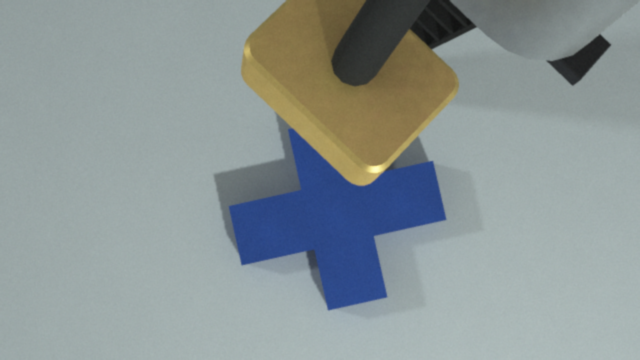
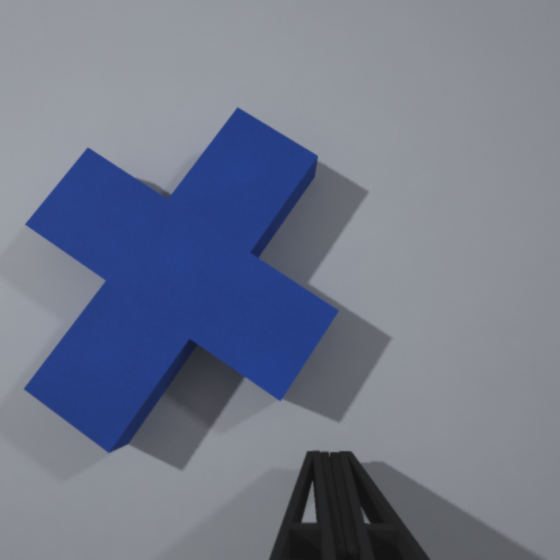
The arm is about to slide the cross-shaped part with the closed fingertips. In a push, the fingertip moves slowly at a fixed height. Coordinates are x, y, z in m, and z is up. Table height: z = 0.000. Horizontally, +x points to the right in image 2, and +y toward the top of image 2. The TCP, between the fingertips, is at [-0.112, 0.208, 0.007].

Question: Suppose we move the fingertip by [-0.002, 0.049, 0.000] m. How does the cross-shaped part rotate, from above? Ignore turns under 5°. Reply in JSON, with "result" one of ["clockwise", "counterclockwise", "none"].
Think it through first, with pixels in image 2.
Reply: The push goes from [329, 463] to [316, 275].
In image 2, it goes mostly up.
The center of mass is at [183, 272].
The push's line passes right of the center of mass.
Pushing up, right of the center of mass, turns it counterclockwise.
Answer: {"result": "counterclockwise"}
